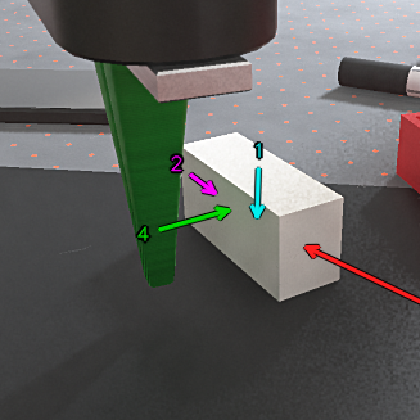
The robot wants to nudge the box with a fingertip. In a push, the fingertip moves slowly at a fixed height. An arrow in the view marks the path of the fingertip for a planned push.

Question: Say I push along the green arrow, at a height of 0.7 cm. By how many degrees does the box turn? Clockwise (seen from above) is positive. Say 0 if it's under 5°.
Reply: 24
